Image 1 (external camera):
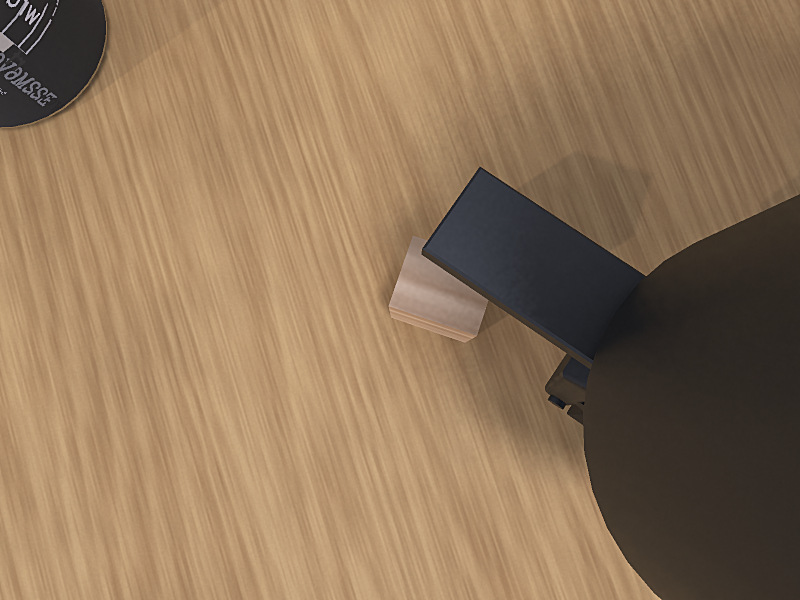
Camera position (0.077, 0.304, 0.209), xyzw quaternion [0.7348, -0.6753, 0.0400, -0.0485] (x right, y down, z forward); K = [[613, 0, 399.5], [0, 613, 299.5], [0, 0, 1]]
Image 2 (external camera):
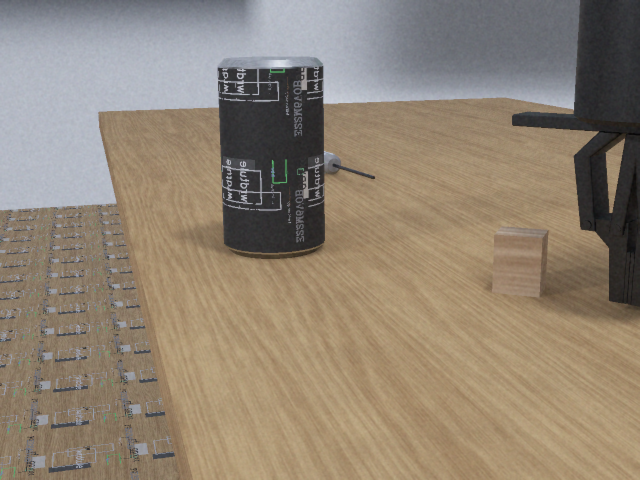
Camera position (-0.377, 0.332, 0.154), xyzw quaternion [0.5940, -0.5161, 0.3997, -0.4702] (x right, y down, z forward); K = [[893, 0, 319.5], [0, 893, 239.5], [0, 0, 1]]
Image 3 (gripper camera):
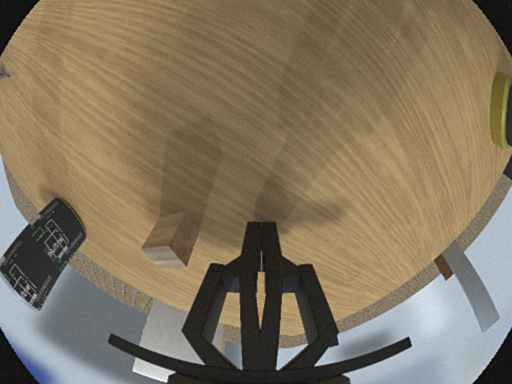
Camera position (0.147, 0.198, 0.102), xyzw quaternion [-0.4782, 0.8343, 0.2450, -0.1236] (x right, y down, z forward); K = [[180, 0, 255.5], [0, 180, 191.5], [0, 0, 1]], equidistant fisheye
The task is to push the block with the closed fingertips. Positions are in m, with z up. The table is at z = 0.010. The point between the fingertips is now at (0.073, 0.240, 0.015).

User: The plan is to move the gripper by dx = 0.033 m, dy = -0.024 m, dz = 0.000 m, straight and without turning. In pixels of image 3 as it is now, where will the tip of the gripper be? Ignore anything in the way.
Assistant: (268, 177)

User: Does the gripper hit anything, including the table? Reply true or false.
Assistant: false
